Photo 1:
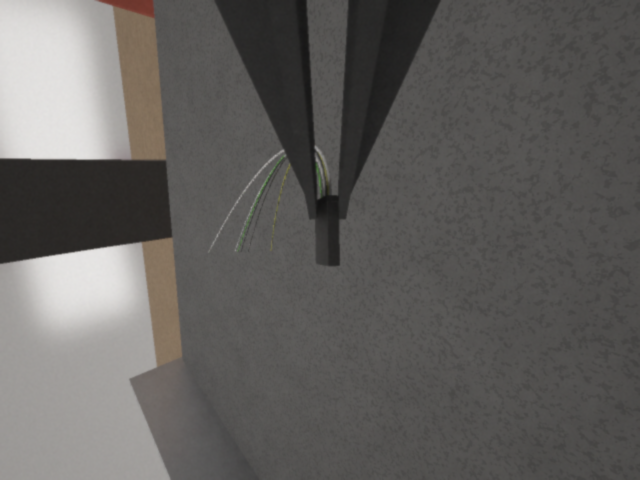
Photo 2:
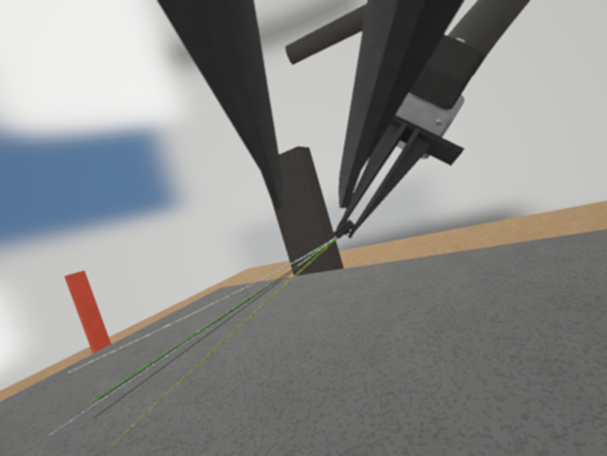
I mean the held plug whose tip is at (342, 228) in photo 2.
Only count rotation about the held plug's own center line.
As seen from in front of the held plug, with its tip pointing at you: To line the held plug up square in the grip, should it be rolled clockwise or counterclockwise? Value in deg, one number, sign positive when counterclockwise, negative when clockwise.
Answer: 19
